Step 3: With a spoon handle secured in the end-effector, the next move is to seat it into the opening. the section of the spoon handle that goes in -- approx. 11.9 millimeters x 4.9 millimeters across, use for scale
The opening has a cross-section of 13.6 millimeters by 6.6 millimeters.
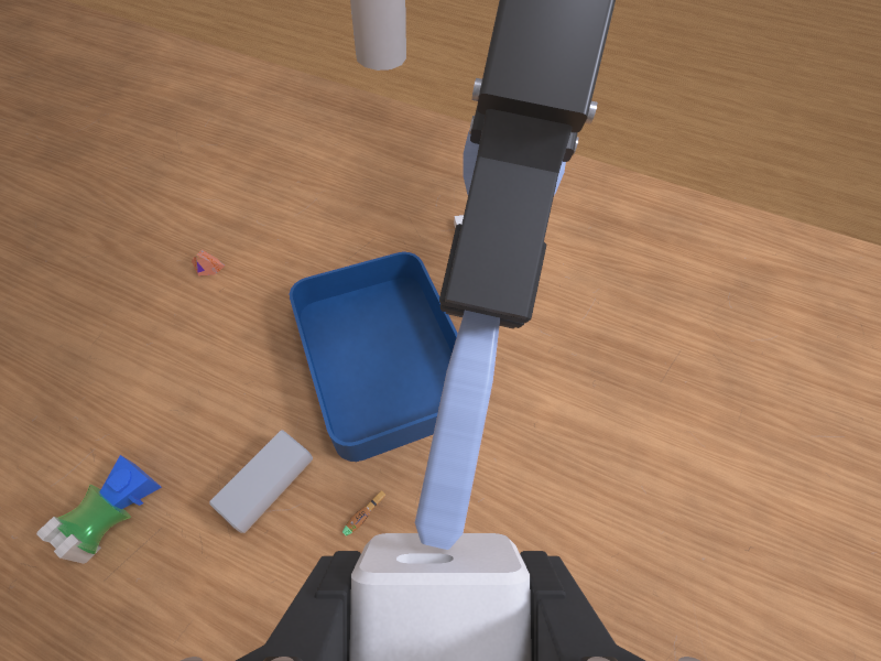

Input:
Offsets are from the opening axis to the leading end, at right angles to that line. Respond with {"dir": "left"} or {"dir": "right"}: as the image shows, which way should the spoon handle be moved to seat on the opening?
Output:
{"dir": "left"}

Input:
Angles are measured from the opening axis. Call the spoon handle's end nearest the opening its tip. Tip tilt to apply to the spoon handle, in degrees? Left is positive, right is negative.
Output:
-12°

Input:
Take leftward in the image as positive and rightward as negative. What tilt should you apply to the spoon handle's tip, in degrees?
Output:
-12°
